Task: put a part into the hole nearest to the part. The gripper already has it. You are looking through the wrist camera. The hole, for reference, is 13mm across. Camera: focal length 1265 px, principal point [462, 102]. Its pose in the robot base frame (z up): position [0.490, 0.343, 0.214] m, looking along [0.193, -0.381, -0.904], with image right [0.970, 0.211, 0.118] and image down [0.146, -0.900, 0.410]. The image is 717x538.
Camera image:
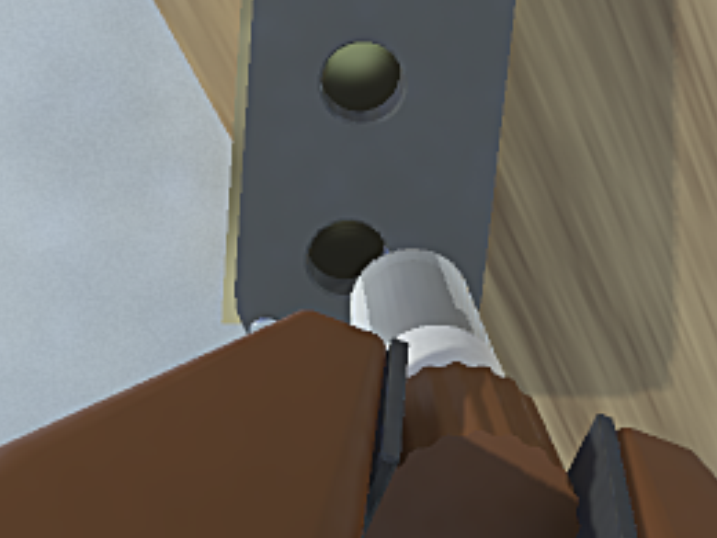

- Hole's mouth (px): [363, 83]
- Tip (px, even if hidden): [409, 302]
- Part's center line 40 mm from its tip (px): [465, 507]
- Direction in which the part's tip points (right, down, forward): [-0.14, -0.21, 0.97]

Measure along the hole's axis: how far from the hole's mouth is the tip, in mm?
Unclear when looking along the axis: about 65 to 86 mm. A look from the side would help.
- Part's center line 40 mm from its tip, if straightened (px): [464, 529]
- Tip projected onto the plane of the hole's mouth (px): [363, 111]

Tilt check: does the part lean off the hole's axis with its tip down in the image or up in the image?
Down

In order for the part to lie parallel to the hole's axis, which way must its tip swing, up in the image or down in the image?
Up

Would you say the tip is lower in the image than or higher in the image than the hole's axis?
Lower

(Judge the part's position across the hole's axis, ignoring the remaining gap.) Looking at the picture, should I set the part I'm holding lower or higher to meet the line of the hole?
higher

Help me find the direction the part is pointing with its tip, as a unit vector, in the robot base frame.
[0.02, -0.21, -0.98]

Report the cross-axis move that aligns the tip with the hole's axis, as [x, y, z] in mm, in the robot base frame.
[-0.8, 4.3, -0.7]

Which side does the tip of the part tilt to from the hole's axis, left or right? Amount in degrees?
0°

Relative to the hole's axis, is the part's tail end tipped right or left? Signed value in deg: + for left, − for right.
0

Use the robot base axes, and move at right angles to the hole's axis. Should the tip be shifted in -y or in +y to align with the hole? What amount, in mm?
+y, 4.3 mm
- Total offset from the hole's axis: 4.5 mm
